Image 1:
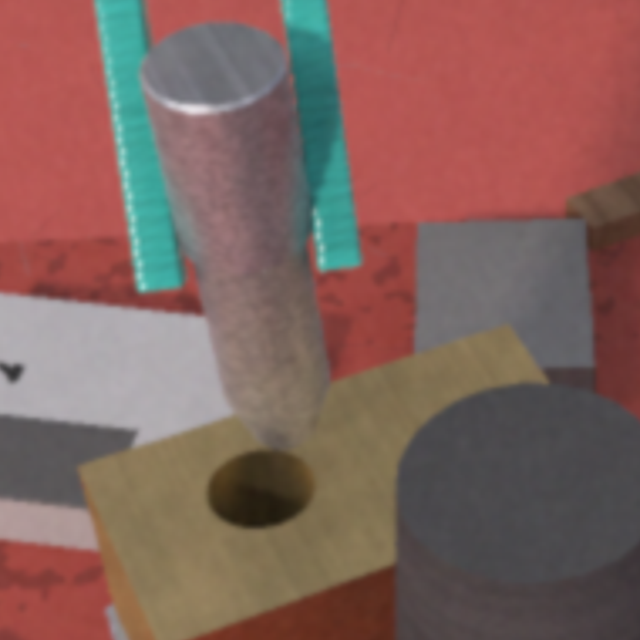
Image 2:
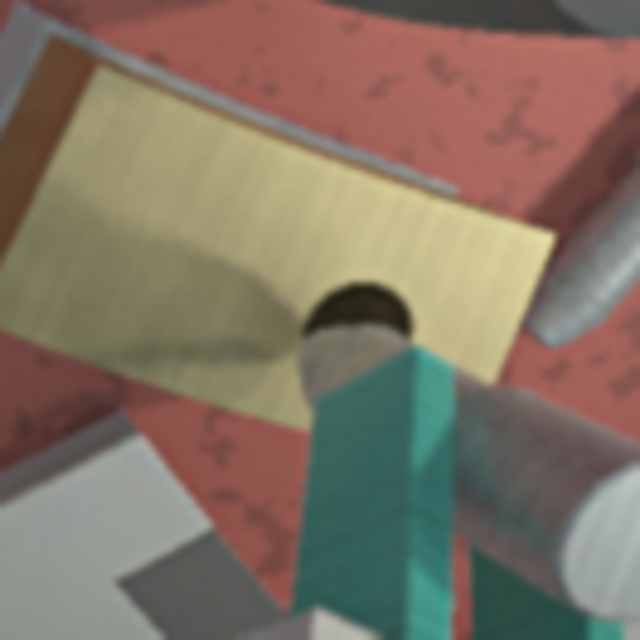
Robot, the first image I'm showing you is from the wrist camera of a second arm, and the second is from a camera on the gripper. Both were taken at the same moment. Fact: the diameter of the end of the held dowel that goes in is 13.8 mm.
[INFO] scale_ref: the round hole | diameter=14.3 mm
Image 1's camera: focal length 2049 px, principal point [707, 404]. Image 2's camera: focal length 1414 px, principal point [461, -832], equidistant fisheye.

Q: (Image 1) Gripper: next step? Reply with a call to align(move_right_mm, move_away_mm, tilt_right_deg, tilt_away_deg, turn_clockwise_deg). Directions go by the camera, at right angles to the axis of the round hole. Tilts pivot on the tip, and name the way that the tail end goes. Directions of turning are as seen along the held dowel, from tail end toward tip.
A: align(-4.3, -4.5, 2, 2, 0)
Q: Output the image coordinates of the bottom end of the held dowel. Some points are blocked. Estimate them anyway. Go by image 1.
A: [285, 426]
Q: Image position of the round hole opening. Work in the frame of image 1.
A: [261, 488]
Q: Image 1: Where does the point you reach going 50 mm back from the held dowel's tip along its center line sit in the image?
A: [226, 133]
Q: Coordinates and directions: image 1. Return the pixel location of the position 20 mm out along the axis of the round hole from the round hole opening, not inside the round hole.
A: [242, 380]
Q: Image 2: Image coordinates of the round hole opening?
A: [359, 332]
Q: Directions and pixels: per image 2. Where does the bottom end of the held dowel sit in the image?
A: [329, 359]
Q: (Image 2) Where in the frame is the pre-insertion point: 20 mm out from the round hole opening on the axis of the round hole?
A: [431, 381]
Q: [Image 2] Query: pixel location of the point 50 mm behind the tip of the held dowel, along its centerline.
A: [574, 506]
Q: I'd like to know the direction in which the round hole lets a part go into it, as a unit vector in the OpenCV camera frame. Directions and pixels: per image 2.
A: [-0.44, 0.43, 0.79]
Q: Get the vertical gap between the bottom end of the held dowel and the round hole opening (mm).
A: 6.3 mm
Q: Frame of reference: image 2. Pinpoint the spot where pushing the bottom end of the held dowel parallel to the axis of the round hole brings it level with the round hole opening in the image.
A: [310, 343]
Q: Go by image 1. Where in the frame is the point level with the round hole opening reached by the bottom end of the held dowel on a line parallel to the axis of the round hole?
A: [290, 459]
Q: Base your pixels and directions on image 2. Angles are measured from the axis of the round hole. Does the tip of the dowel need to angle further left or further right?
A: Further right
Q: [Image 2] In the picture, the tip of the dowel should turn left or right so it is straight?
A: right
